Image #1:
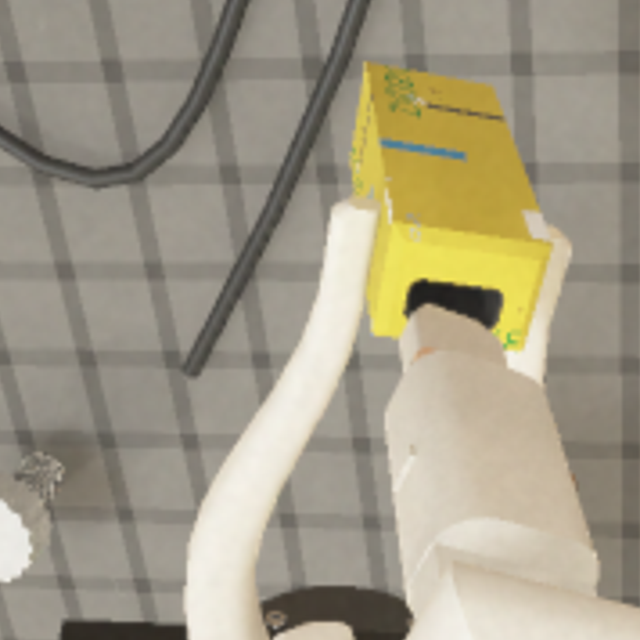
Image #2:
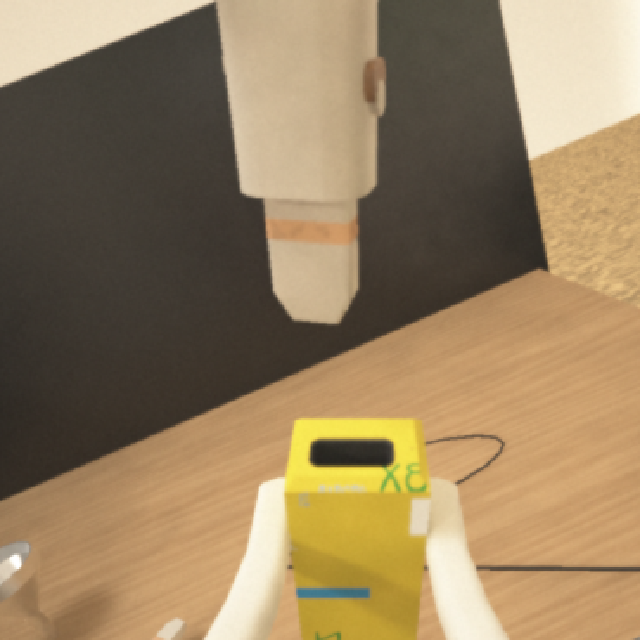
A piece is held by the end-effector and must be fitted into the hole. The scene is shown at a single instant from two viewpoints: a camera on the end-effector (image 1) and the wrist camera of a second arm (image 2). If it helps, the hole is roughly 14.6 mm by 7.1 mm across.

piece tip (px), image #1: (446, 323)
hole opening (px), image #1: (454, 306)
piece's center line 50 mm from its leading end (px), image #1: (499, 567)
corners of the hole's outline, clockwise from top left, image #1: (413, 280), (503, 292), (493, 330), (405, 319)
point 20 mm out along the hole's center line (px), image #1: (470, 377)
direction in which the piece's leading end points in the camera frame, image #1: [-0.18, -0.62, 0.76]
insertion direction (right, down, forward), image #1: [-0.18, -0.64, 0.75]
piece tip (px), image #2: (317, 316)
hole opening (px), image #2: (351, 452)
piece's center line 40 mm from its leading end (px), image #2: (300, 39)
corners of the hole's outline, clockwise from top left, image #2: (313, 439), (391, 439), (392, 465), (310, 465)
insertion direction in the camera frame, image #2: [0.00, 0.80, 0.60]
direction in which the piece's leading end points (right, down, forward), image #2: [0.01, 0.81, 0.59]
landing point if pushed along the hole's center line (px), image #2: (323, 418)
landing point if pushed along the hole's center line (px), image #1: (430, 245)
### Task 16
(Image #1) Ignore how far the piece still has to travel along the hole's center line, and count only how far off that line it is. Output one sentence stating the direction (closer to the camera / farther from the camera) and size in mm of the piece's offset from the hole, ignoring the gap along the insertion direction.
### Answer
The piece is 11.4 mm closer to the camera.
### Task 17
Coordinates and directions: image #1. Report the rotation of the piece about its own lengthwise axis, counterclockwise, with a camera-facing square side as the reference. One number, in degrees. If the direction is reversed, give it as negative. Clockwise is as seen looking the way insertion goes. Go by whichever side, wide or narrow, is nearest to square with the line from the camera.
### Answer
-35
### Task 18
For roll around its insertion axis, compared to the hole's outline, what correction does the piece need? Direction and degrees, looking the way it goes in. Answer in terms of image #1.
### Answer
Counterclockwise 13°
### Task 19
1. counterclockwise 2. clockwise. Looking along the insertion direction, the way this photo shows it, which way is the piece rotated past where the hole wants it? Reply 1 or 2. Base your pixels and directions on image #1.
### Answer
2
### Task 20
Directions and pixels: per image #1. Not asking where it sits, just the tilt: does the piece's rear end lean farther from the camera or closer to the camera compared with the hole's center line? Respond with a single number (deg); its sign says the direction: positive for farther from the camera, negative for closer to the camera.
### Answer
-1
